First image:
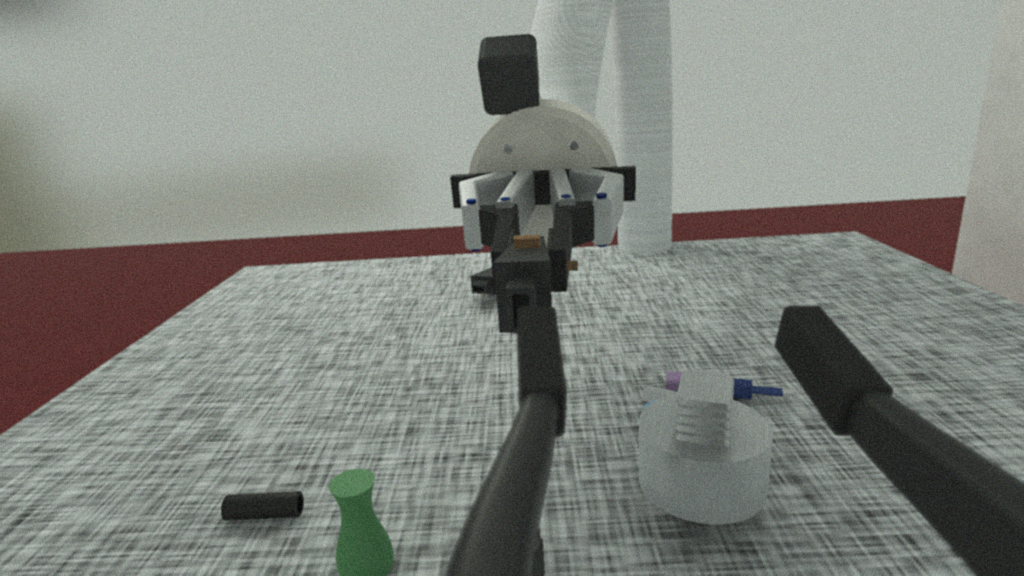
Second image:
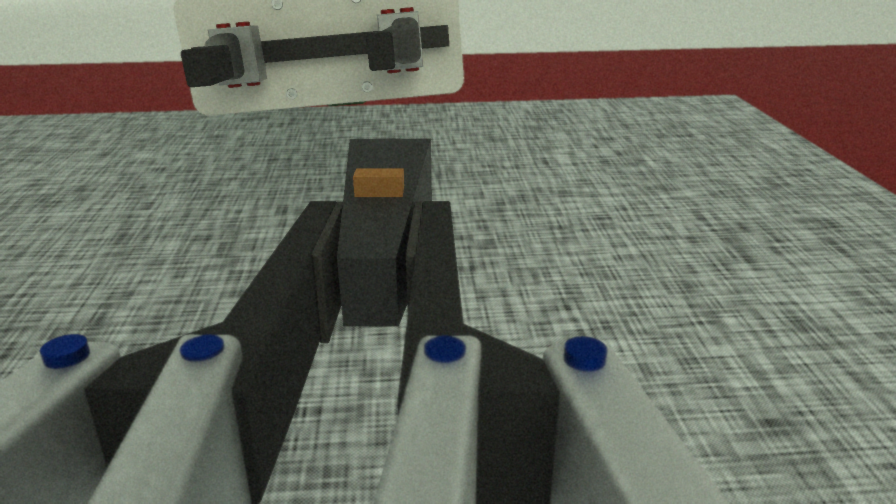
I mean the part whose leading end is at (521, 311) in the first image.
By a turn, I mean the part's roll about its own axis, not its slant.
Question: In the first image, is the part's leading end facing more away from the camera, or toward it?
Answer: Toward

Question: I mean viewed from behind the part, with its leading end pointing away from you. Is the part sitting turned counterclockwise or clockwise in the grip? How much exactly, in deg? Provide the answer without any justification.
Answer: 0°

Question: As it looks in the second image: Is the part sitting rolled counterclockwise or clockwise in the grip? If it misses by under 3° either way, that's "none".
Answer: none

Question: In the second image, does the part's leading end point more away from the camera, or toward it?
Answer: Away
